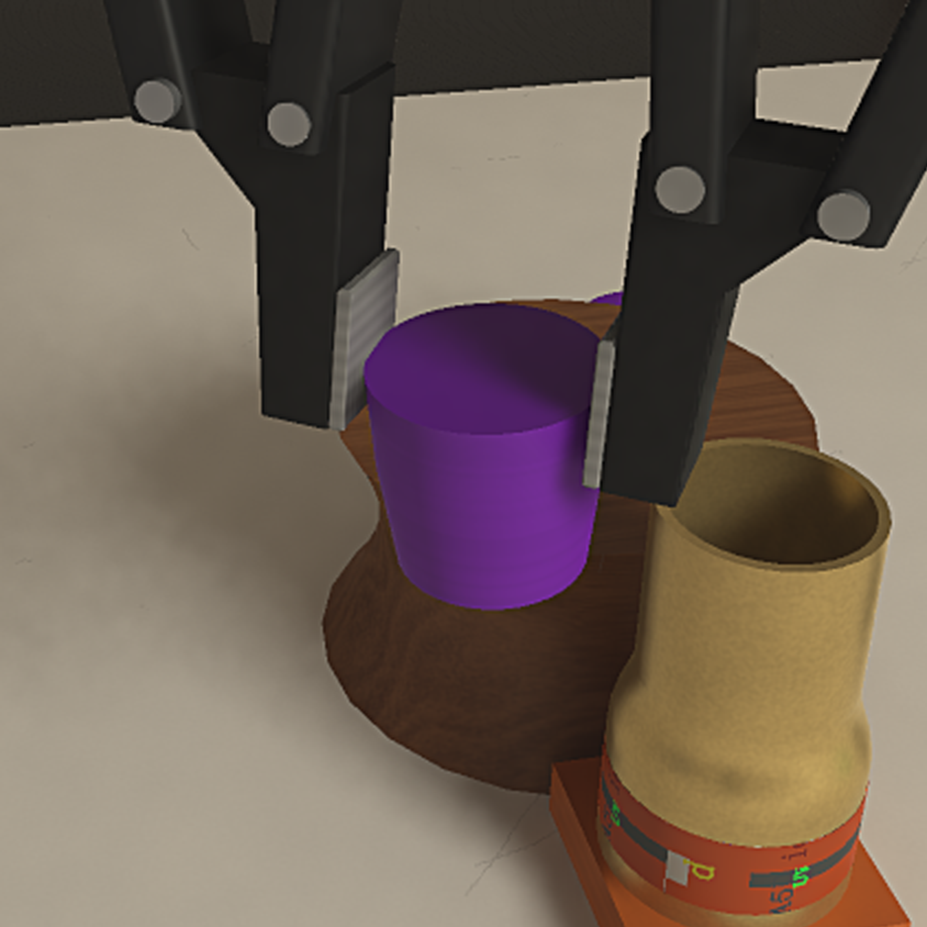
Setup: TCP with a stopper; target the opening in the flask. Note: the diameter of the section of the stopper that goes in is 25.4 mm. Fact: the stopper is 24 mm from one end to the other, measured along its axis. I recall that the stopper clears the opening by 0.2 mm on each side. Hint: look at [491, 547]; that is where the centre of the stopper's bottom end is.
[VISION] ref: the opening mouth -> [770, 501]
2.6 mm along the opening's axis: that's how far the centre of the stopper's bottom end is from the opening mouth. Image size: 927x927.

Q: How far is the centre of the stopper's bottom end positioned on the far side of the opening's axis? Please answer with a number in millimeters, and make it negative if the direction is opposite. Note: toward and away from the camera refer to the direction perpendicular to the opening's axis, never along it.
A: -21
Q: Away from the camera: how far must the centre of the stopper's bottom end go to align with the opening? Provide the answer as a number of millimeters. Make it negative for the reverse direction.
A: +21
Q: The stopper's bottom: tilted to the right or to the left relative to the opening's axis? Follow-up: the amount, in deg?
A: right, 4°
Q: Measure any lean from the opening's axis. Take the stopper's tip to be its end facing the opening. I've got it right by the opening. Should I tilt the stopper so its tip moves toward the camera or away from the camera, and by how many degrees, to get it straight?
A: Tip toward the camera, 2°
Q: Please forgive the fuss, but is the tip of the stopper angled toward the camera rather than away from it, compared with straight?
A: No
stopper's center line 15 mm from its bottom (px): [489, 438]
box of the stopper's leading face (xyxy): [397, 491, 587, 608]
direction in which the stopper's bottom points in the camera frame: [0.05, 0.89, 0.45]
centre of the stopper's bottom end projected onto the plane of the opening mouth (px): [490, 566]
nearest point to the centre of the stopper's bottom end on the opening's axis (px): [772, 483]
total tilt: 4°
